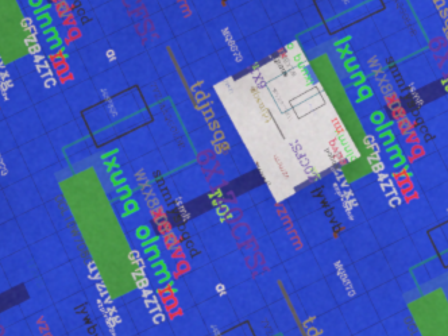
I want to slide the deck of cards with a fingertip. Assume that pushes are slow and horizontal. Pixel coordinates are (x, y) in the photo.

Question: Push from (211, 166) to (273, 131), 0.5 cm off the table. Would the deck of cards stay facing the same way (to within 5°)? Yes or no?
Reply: Yes
